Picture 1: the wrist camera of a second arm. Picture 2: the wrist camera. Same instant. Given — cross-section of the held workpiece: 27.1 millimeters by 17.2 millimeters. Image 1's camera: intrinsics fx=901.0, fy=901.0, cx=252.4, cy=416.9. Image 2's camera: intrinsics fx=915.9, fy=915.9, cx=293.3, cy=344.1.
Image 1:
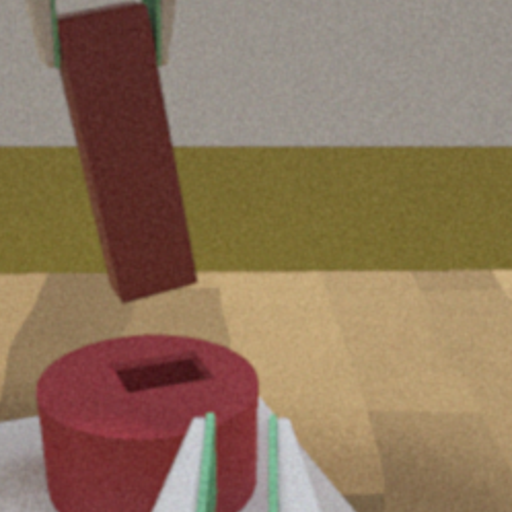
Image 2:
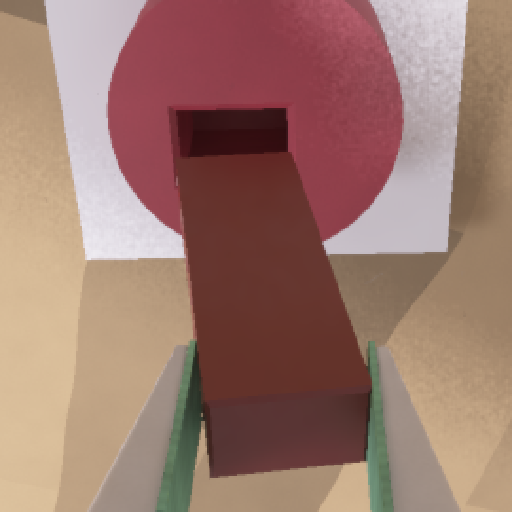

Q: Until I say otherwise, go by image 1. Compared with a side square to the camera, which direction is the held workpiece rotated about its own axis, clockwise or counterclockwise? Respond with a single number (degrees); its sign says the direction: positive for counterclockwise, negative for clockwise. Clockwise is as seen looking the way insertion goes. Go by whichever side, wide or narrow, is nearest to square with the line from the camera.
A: 10.9
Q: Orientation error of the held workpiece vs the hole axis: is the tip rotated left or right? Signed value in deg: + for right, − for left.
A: 8.9
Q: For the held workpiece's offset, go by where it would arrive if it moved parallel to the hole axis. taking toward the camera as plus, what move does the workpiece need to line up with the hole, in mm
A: -4.6 mm
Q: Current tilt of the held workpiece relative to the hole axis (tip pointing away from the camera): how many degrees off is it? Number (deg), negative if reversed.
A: -1.1
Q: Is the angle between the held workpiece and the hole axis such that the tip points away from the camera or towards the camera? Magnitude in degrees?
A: 1.1° towards
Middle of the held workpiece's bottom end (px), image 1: [154, 286]
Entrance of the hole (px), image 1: [160, 371]
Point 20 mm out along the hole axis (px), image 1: [158, 321]
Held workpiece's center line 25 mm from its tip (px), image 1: [139, 216]
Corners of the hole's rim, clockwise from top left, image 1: [114, 366], [190, 353], [208, 376], [128, 390]
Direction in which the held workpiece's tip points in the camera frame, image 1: [0.14, 0.86, 0.50]
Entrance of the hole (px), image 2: [233, 147]
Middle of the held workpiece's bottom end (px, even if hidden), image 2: [234, 186]
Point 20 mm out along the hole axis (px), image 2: [229, 177]
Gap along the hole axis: 35.1 mm
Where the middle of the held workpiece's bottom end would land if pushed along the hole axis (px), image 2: [240, 132]
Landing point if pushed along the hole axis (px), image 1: [158, 377]
